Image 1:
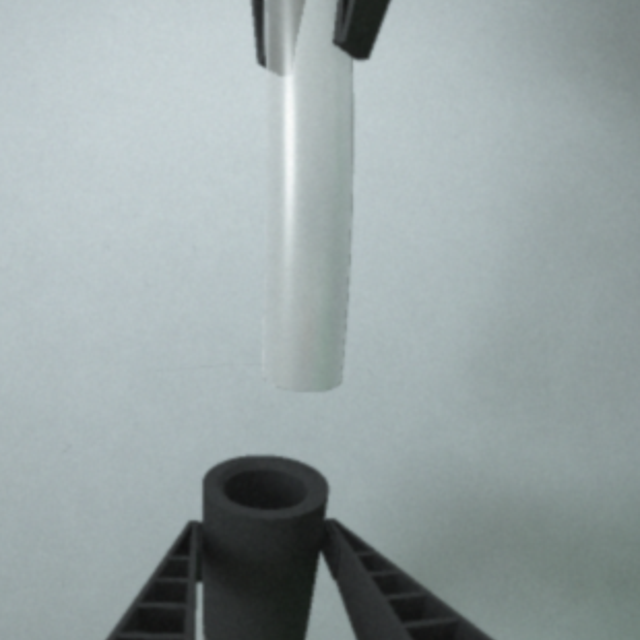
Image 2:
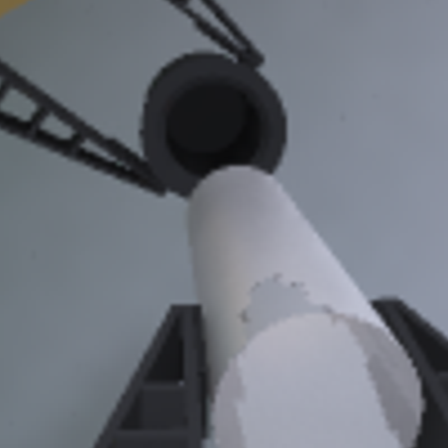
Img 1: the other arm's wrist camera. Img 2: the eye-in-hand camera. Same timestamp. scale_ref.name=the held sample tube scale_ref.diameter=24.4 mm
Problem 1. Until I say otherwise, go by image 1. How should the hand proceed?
Move the held sample tube 8.7 mm to the left and 15.5 mm toward the viewer. Then push it straight in.
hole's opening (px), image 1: (265, 483)
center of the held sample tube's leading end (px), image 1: (301, 380)
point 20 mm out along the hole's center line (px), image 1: (269, 420)
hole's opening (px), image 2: (213, 131)
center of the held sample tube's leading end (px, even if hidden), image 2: (238, 217)
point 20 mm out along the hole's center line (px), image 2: (218, 140)
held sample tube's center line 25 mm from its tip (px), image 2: (246, 238)
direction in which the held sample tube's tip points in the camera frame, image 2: [-0.02, -0.06, 1.00]
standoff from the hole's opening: 27.3 mm
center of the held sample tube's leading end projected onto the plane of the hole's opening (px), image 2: (230, 198)
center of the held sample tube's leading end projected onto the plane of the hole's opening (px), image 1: (295, 461)
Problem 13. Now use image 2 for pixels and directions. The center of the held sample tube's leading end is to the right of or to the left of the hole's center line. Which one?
right
